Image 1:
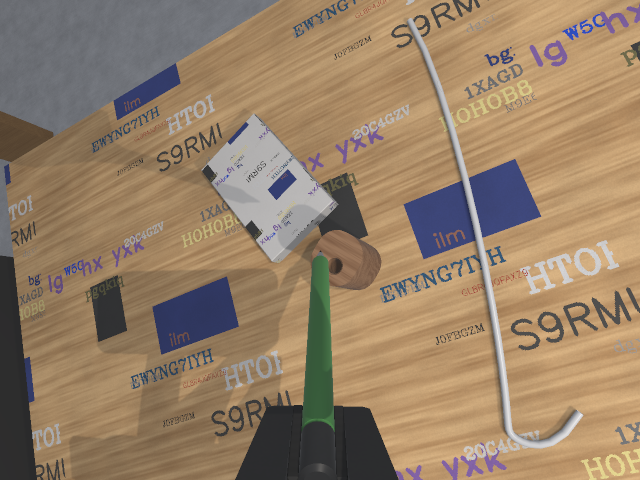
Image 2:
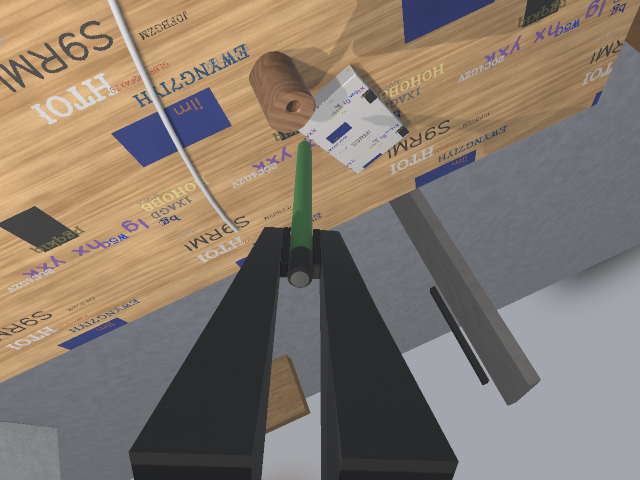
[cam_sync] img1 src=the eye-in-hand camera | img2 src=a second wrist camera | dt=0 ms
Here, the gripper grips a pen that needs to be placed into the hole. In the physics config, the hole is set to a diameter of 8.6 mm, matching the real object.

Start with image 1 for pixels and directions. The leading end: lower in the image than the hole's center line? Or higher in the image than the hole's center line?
Higher

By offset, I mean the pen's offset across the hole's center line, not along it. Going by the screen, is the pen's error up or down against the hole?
The error is up on the screen.

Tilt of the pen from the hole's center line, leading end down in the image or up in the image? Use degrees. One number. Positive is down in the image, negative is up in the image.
-19

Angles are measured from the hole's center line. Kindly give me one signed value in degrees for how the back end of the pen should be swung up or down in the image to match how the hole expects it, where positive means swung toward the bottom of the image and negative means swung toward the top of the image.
-19°

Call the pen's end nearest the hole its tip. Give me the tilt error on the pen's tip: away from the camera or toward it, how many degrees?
Away from the camera, 29°
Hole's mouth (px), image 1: (333, 265)
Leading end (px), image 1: (320, 251)
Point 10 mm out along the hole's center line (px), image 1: (327, 263)
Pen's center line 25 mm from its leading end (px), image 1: (320, 269)
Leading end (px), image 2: (305, 138)
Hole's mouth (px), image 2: (294, 107)
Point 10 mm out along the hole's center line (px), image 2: (299, 118)
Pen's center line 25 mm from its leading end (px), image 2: (304, 152)
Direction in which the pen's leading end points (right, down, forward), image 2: [-0.02, -0.49, 0.87]
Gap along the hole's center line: 21 mm
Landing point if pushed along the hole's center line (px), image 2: (292, 114)
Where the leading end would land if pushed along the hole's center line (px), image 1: (335, 256)
